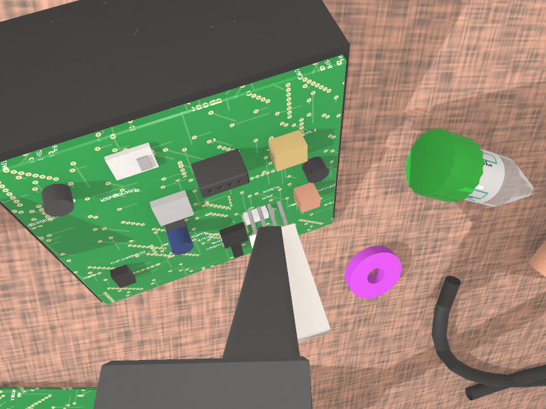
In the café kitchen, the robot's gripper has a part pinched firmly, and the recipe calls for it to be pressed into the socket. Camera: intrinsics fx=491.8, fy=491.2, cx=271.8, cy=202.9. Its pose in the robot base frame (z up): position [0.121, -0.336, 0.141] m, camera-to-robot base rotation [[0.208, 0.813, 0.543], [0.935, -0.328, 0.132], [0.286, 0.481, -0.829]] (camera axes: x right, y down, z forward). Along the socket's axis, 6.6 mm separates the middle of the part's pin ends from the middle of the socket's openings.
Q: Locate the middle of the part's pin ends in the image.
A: (263, 205)

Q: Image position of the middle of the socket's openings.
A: (225, 186)

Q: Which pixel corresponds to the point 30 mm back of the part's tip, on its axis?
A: (301, 323)

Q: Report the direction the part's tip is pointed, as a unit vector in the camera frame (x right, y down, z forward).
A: [-0.28, -0.87, 0.41]

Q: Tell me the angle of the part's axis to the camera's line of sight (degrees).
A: 66 deg

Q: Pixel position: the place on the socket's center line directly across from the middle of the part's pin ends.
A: (233, 207)

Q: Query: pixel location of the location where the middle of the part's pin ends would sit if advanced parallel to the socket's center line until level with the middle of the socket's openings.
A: (254, 185)

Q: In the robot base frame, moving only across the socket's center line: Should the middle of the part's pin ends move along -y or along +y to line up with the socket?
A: -y

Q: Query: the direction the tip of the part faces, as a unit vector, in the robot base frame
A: [-0.54, 0.07, -0.84]

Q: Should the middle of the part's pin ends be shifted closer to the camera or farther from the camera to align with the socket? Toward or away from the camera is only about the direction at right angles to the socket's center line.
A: closer

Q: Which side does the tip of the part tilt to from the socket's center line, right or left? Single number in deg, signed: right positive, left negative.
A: 5

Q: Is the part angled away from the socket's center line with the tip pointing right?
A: yes

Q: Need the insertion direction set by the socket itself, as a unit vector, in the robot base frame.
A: [-0.44, 0.00, -0.90]

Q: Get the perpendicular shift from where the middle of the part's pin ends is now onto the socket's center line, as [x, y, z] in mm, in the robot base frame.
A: [-3.4, -7.2, 1.7]

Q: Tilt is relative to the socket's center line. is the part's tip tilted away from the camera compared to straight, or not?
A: no

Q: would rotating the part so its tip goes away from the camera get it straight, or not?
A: yes

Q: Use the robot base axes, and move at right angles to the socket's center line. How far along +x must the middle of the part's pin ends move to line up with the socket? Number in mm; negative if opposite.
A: -3.4

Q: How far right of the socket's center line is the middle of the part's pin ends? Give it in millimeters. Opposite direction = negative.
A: 6.8
